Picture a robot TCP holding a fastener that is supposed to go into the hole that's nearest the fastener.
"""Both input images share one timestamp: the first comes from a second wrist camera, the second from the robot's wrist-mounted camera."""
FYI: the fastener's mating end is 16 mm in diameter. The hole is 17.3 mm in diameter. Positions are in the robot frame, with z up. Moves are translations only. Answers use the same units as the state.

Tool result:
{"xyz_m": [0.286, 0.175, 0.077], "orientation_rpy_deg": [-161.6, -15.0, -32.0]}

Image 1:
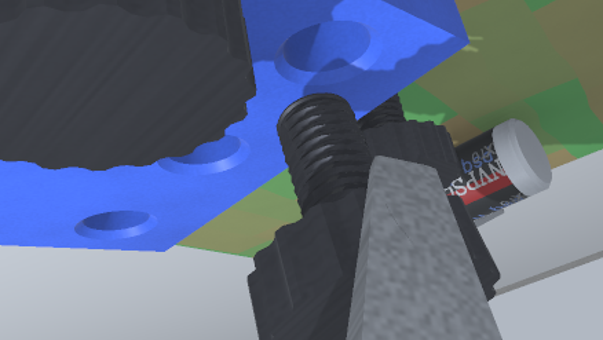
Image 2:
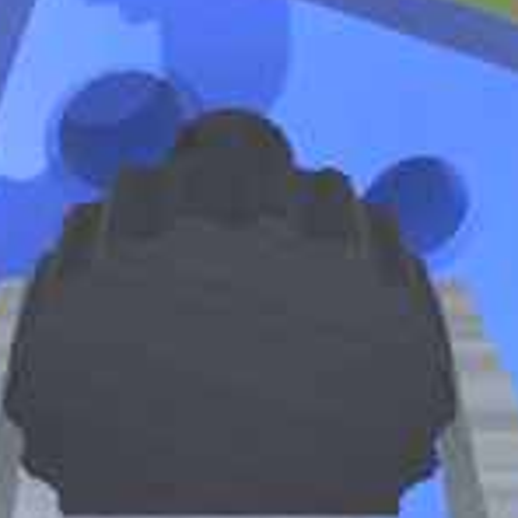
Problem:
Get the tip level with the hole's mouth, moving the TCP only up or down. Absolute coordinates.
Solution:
[0.286, 0.175, 0.069]
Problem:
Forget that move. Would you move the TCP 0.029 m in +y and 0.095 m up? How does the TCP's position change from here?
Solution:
[0.000, 0.029, 0.095]
